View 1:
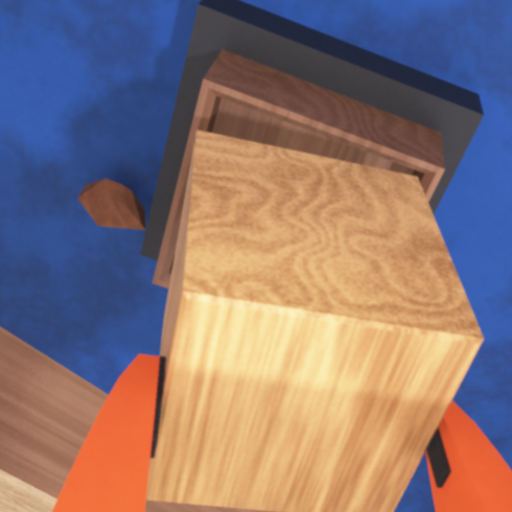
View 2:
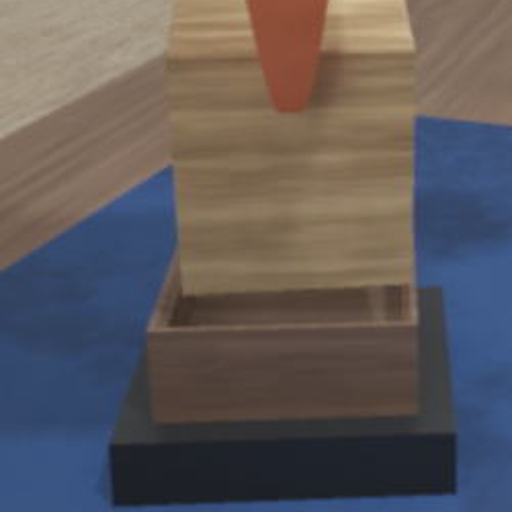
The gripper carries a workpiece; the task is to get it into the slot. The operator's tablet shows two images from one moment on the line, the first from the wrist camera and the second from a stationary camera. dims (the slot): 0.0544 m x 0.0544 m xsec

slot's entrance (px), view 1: (288, 230)
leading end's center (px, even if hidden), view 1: (284, 246)
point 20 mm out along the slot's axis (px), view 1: (278, 270)
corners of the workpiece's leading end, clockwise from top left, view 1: (200, 132), (412, 177), (351, 337), (168, 309)
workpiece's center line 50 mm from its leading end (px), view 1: (298, 383)
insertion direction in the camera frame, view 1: [0.08, -0.60, 0.79]
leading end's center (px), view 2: (296, 230)
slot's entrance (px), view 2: (291, 271)
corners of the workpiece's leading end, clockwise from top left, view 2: (197, 181), (390, 173), (407, 284), (186, 296)
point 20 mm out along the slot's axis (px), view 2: (289, 197)
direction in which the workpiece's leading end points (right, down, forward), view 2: [-0.04, 0.90, 0.44]
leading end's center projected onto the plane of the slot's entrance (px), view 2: (298, 271)
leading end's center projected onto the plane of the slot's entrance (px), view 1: (289, 225)
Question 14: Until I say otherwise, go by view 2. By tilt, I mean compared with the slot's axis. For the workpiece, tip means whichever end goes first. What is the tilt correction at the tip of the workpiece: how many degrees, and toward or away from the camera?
10.5° toward the camera
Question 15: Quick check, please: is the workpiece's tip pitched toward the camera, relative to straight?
No
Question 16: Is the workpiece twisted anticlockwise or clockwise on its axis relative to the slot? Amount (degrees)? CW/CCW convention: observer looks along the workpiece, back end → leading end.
anticlockwise, 4.1°
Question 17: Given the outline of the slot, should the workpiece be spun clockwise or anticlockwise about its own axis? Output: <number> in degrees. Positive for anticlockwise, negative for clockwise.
-4.1
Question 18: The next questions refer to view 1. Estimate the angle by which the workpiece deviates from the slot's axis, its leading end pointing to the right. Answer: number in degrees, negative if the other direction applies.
-10.5
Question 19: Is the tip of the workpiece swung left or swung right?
It's swung left.
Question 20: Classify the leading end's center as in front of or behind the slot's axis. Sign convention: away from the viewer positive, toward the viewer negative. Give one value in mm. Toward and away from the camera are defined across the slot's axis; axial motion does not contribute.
-2
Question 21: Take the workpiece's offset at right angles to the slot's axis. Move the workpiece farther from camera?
Yes
